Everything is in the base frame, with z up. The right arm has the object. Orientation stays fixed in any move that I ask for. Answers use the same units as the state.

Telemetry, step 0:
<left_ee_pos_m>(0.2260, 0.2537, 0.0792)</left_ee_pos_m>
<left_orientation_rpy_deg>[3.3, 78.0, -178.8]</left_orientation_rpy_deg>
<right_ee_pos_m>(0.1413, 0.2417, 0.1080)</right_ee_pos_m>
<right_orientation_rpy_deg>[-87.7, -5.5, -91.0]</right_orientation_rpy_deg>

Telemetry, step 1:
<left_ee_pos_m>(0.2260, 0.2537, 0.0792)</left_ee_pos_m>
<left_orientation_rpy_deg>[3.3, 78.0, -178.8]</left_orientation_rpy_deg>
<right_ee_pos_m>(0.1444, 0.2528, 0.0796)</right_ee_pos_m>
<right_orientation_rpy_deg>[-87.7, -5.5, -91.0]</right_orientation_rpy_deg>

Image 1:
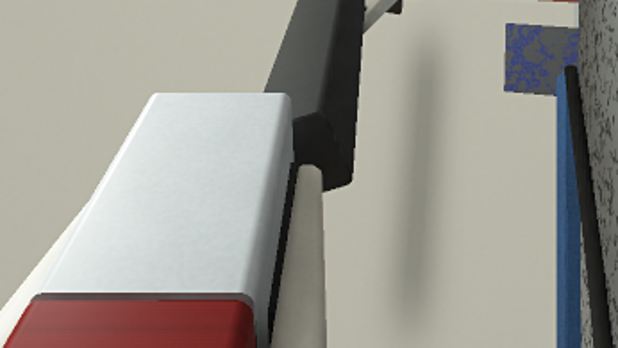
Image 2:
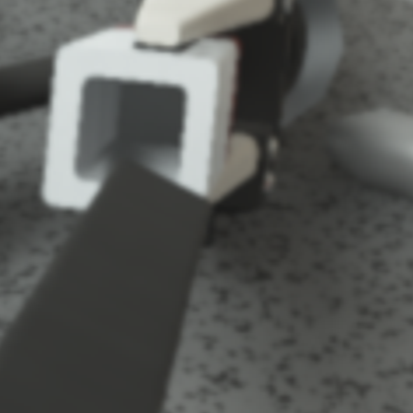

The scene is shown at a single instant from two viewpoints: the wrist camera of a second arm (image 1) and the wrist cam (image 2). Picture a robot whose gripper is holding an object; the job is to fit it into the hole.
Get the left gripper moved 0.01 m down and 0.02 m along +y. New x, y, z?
(0.2260, 0.2737, 0.0692)
